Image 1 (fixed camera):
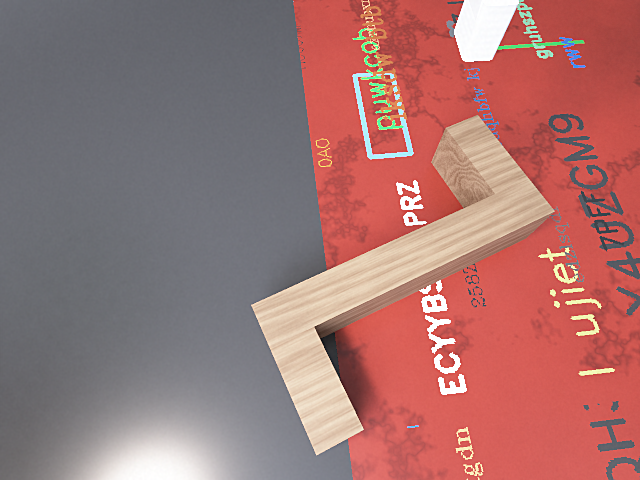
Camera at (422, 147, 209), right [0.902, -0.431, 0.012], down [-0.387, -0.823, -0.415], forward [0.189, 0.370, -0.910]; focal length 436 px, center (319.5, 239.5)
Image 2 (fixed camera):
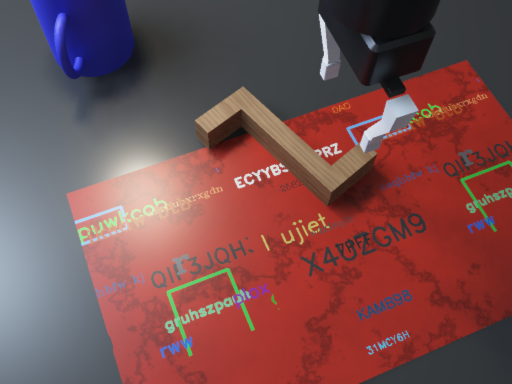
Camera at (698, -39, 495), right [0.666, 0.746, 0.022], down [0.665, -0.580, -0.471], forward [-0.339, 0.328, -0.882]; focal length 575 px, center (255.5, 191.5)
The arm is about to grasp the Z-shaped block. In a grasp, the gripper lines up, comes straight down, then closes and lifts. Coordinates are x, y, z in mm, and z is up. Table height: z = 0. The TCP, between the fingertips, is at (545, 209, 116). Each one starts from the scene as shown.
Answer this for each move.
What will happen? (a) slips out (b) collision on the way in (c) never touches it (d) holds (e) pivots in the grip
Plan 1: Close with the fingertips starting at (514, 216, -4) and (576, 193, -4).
b
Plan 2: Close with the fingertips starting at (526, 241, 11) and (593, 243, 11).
d
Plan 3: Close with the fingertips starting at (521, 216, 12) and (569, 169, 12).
d
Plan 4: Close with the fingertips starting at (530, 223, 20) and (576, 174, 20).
d
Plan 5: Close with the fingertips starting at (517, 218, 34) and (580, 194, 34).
c
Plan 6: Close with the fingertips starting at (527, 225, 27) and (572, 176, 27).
d
